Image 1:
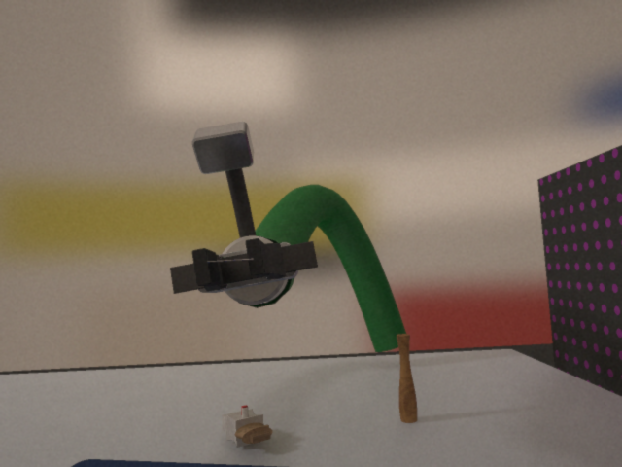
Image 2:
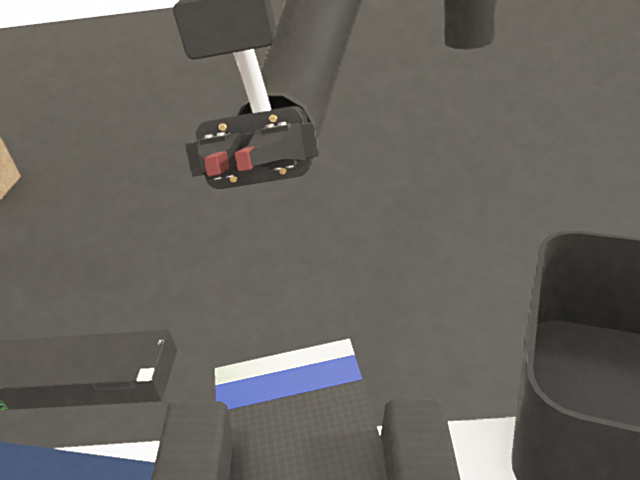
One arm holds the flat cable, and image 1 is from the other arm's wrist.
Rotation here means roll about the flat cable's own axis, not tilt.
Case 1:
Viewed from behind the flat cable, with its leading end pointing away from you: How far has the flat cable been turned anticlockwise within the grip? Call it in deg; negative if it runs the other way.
+7
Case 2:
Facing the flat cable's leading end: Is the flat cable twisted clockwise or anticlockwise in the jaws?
clockwise
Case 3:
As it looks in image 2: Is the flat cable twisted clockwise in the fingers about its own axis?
no
